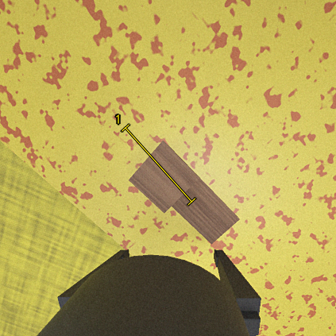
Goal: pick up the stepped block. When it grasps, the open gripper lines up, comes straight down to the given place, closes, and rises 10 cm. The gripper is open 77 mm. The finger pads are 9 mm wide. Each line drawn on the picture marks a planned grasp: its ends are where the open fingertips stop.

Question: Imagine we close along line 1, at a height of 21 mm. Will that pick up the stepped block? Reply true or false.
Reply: true
